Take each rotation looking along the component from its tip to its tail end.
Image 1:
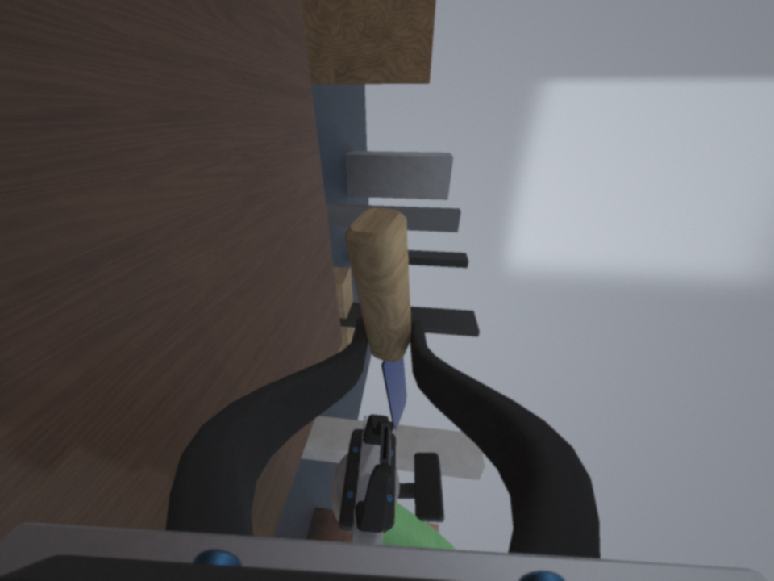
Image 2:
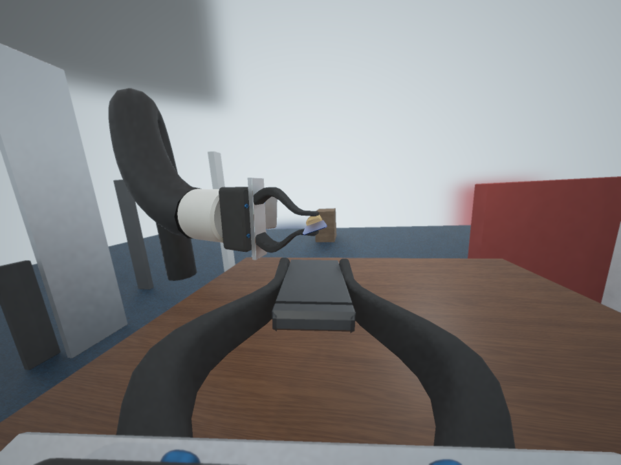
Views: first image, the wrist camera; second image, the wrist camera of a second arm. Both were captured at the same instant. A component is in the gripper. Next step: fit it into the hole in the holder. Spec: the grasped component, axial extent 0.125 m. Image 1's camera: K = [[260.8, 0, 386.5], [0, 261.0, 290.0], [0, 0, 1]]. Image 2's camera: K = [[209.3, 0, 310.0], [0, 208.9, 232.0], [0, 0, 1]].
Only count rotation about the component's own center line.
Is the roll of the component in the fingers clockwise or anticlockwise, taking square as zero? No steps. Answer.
anticlockwise

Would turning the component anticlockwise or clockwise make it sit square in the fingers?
clockwise
